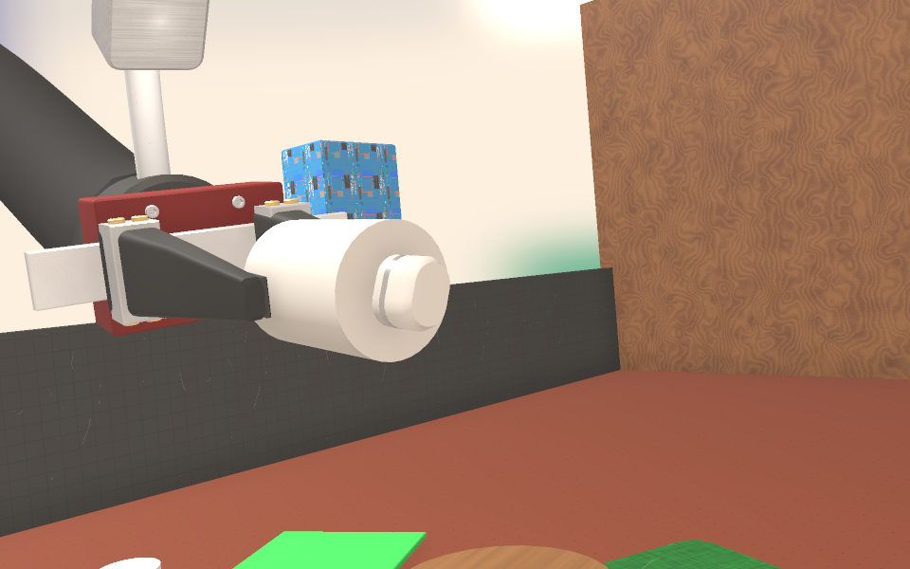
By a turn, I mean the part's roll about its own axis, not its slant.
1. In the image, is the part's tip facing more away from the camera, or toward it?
Toward
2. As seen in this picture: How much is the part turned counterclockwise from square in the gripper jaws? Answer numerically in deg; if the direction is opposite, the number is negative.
-20
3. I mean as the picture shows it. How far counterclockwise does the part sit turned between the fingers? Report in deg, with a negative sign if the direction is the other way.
-20
